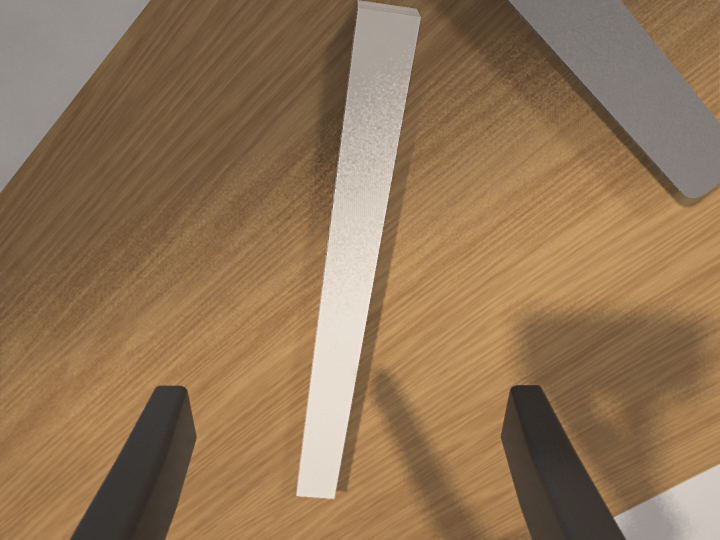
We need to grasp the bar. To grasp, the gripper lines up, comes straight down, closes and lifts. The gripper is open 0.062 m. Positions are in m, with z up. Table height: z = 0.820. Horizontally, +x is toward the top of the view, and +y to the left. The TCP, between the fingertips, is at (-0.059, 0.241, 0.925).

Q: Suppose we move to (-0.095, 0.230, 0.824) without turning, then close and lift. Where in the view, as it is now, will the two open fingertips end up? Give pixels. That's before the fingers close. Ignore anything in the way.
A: (297, 280) and (463, 281)

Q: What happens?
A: It's held firmly, and lifts cleanly.

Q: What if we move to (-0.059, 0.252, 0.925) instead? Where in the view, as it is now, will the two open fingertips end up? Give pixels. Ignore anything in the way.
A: (135, 415) and (448, 414)

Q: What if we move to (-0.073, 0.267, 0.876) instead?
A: (144, 318) and (368, 318)

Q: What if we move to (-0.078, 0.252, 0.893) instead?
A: (187, 376) and (426, 375)

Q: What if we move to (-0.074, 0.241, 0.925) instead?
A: (202, 462) and (496, 461)

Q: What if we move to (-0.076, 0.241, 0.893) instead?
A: (229, 368) and (469, 368)

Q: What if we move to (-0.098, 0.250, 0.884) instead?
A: (213, 405) and (427, 405)

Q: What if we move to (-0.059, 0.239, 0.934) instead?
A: (190, 451) and (524, 450)
